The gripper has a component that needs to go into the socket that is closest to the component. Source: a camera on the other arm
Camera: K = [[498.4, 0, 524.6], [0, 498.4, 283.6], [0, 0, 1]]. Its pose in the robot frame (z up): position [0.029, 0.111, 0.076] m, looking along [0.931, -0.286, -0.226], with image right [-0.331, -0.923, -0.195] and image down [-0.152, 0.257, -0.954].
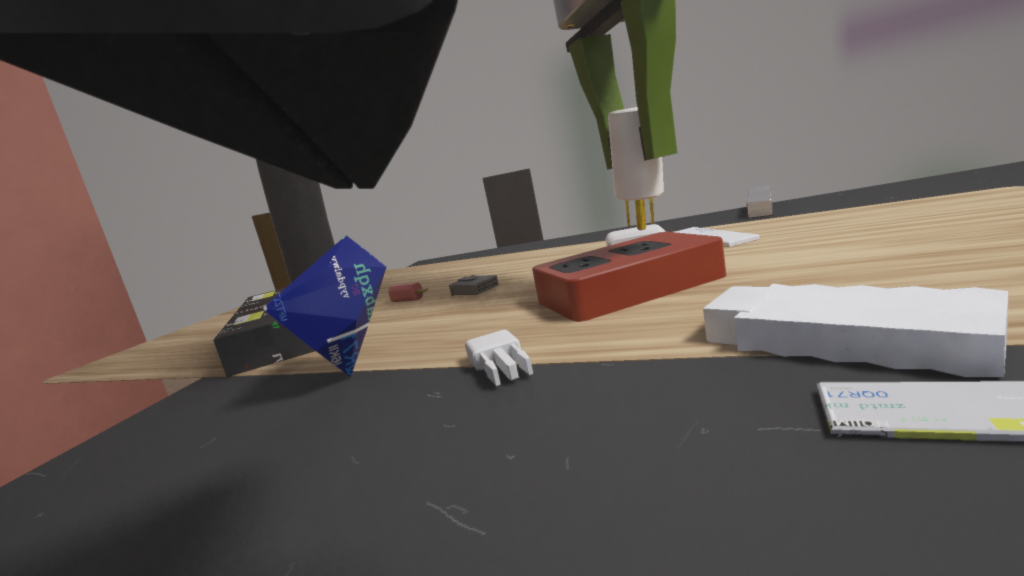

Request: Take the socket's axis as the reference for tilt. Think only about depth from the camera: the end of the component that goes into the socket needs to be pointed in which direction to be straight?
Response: Toward the camera
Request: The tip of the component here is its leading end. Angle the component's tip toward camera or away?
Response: toward
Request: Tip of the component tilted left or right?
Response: Left
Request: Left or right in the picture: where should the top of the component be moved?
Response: Left
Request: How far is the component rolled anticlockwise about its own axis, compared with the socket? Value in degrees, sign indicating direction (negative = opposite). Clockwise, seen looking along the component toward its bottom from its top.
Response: -30
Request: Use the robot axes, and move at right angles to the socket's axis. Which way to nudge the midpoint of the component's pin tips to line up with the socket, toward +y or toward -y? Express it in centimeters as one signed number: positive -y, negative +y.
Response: 0.04
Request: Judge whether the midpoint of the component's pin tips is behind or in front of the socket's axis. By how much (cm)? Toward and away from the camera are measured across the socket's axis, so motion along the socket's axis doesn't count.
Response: Can't tell exactly from this view: somewhere between 1.40 cm in front and 0.20 cm in front. I'd look again from closer, or from another side.
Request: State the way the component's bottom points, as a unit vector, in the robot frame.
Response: [0.14, 0.00, -0.99]
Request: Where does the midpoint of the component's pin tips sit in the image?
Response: (641, 226)
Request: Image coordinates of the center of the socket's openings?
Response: (638, 247)
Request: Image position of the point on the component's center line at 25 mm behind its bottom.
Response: (637, 179)
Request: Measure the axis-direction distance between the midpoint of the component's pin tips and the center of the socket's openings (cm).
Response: 1.25
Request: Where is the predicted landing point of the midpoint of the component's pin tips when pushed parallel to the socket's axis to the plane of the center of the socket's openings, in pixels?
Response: (644, 248)
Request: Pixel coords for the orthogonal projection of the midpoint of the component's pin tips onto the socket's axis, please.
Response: (635, 225)
